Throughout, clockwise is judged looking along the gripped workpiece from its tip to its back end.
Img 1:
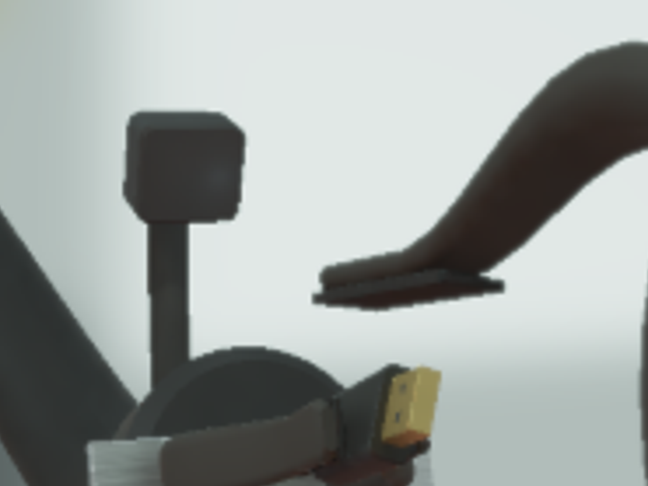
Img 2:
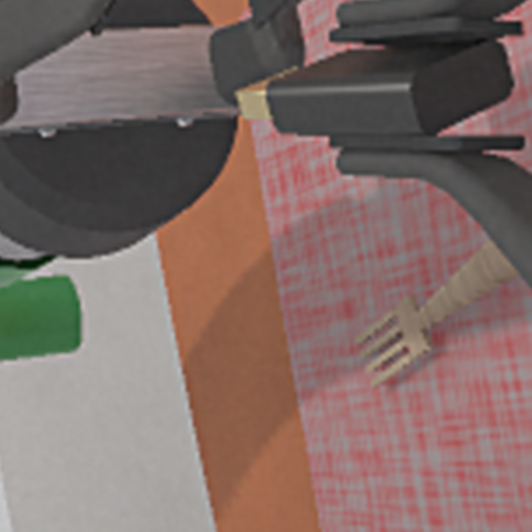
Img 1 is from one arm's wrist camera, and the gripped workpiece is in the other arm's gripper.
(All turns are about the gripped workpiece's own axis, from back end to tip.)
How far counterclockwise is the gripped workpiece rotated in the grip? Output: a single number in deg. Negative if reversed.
-19.5
